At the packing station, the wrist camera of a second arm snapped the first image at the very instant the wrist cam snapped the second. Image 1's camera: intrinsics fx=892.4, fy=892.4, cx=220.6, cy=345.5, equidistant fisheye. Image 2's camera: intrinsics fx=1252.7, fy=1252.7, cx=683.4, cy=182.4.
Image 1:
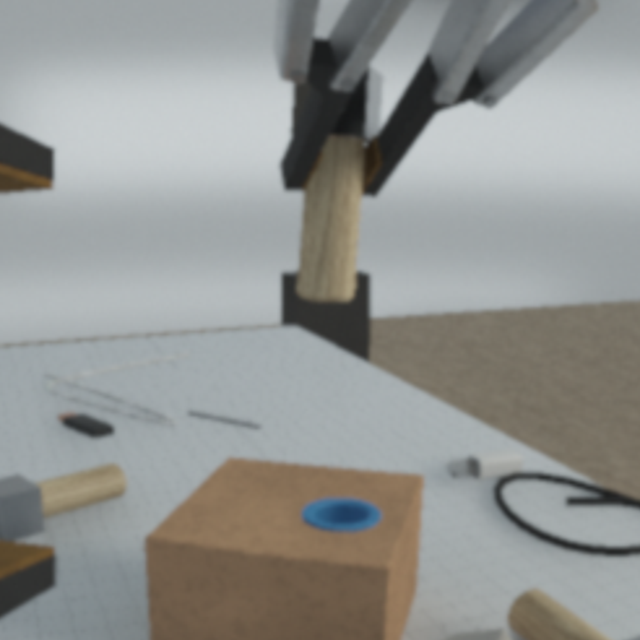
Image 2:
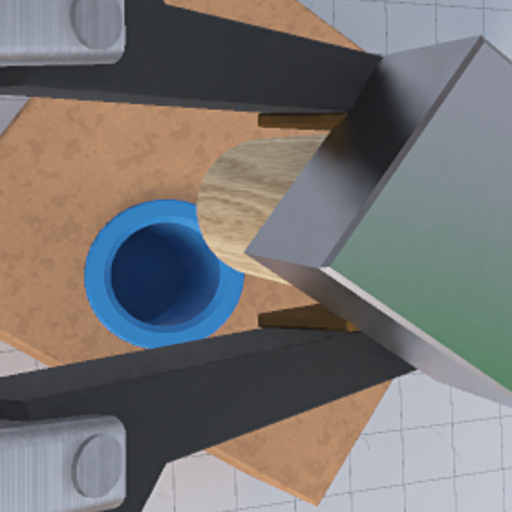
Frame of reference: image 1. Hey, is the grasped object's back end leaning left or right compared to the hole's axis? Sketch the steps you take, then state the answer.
Tip at (324, 298)
50 mm back along its center line: (335, 151)
If it were straight, that would be at (324, 150)
The difference has a component of 11.0 px right
At about 3.0 px/mm, that's 11.0 / 3.0 = 3.7 mm
Its back end leans asin(3.7 / 50) = 4° that way, so its tip points left
Answer: right
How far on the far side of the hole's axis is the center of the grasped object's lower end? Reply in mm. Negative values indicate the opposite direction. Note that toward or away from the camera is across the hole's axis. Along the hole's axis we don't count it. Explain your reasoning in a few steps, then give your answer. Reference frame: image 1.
Tip at (324, 298), hole at (341, 512)
Gap along the axis ≈ 80.0 mm
Pushed straight in, it lands at (322, 517)
Its miss has a component of 6.1 px toward the camera
Scale that way ≈ 1.07 px/mm
Offset = 6.1 / 1.07 = 5.7 mm
Answer: -5.7
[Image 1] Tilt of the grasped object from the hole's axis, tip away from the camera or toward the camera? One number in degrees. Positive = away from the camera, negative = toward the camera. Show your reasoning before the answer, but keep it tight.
If it were straight, the grasped object would be seen about 81° from end-on
It's seen about 83° from end-on
Its back end leans 83 - 81 = 2° away from the camera, so its tip points toward the camera
Answer: -2
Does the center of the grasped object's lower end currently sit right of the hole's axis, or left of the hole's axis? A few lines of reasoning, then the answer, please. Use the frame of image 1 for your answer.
Tip at (324, 298), hole at (341, 512)
Gap along the axis ≈ 80.0 mm
Pushed straight in, it lands at (322, 517)
Its miss has a component of 19.2 px left
Scale that way ≈ 2.73 px/mm
Offset = 19.2 / 2.73 = 7.0 mm
Answer: left
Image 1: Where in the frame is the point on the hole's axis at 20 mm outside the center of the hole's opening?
(342, 461)
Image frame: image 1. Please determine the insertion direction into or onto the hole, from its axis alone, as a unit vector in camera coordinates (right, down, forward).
[0.02, 0.98, 0.21]
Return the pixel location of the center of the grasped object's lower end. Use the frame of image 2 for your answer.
(265, 206)
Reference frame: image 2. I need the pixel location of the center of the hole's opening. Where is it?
(167, 274)
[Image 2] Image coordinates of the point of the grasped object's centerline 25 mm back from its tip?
(322, 212)
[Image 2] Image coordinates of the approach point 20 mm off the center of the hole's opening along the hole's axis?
(191, 272)
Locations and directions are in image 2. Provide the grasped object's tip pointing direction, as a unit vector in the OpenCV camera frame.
[-0.56, -0.01, 0.83]
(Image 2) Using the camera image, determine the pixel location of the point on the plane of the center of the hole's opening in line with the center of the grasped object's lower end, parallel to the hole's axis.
(152, 230)
